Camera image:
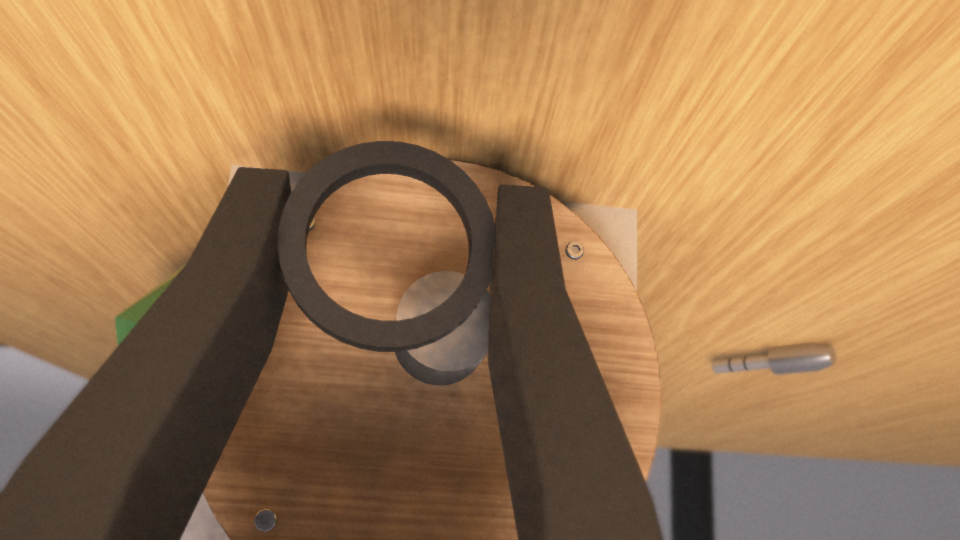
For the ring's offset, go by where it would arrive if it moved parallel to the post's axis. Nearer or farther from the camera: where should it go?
nearer
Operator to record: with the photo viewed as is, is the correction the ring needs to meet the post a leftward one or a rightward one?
Rightward
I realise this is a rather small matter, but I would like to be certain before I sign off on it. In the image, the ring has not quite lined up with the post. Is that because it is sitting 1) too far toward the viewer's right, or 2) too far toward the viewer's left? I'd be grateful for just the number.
2
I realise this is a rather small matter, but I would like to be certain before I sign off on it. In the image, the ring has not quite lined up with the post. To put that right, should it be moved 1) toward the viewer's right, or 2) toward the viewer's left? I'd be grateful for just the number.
1
